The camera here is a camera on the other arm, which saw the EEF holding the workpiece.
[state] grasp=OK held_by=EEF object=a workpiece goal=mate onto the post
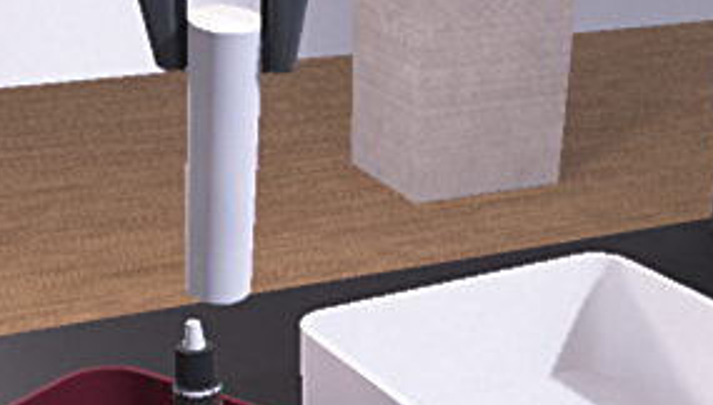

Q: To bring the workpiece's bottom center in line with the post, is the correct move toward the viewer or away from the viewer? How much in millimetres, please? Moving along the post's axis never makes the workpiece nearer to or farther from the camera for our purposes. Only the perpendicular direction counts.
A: 0.4 mm toward
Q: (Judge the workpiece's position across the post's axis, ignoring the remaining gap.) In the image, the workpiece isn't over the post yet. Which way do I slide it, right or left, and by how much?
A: Left, 5.6 mm
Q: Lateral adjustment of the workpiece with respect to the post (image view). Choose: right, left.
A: Left
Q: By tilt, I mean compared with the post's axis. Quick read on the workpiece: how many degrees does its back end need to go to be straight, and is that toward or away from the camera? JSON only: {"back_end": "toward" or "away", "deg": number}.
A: {"back_end": "away", "deg": 9}
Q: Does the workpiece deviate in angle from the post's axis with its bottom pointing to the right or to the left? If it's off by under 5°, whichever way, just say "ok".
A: ok
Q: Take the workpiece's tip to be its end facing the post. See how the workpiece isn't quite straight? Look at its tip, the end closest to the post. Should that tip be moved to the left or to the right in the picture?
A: Right
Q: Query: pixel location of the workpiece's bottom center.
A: [218, 288]
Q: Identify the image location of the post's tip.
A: [192, 322]
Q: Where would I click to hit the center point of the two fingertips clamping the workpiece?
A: [225, 69]
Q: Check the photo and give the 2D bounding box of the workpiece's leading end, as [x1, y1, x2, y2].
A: [186, 271, 250, 304]
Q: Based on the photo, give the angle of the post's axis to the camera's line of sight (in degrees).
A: 67
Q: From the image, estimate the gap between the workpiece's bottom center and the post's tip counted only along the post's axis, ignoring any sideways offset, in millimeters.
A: 7.3
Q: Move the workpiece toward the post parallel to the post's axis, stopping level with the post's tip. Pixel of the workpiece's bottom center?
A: [219, 321]
